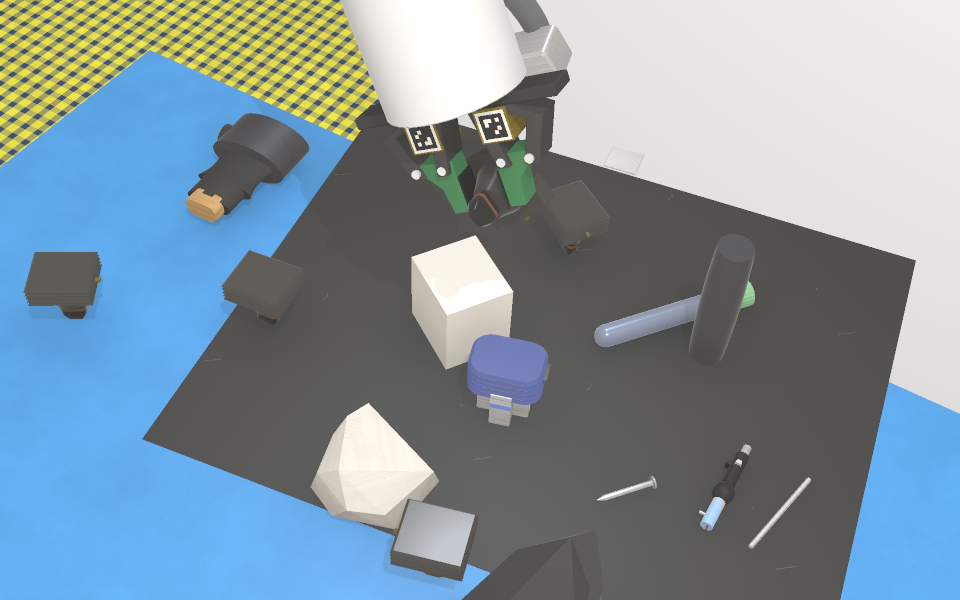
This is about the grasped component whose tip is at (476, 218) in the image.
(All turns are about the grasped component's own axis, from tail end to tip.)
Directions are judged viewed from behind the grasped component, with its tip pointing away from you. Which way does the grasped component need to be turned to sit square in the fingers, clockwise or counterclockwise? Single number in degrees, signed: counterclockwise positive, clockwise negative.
17

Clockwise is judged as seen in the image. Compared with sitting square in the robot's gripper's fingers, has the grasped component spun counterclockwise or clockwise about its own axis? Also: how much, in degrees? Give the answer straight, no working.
Counterclockwise, 17°

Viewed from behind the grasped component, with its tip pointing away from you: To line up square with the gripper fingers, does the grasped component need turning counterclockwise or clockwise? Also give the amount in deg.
Counterclockwise, 17°
